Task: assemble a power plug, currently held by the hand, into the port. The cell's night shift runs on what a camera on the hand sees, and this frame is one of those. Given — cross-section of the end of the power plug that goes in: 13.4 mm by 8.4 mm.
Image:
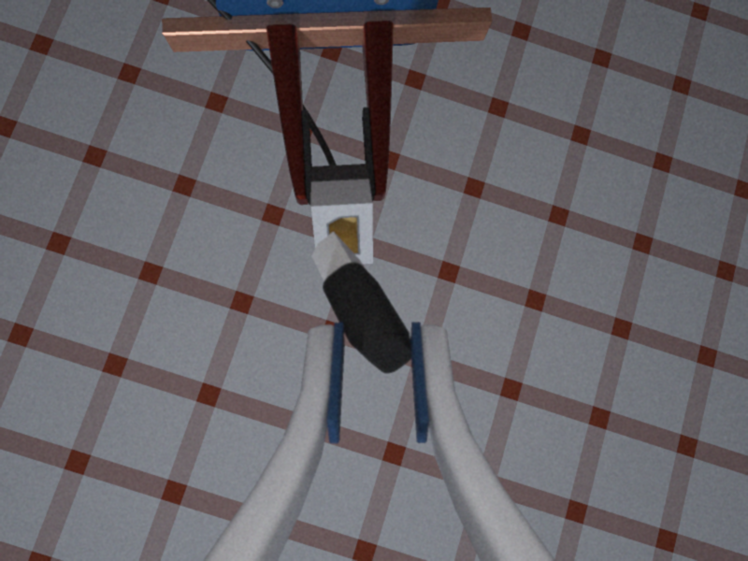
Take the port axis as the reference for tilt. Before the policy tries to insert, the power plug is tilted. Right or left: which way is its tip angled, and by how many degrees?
Left, 17.6 degrees
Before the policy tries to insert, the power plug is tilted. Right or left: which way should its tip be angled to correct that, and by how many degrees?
Right, 17.6 degrees
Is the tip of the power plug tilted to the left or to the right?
The tip is tilted to the left.
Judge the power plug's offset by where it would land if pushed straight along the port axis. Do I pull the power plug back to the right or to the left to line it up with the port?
right
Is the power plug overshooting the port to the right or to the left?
left
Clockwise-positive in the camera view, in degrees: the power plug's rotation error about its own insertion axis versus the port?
-30.8°
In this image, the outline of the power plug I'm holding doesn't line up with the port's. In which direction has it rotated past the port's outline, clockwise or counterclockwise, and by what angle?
Counterclockwise, 30.8°.
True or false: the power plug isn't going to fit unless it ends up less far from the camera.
False
